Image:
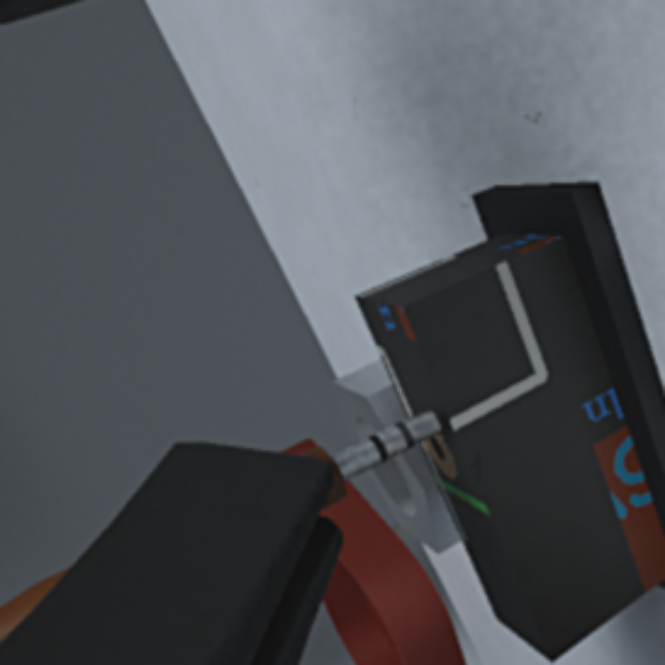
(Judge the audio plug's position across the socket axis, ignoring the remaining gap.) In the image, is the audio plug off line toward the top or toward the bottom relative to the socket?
Toward the top

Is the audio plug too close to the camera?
Yes.

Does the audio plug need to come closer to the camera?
No.

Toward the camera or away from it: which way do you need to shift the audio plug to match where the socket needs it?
Away
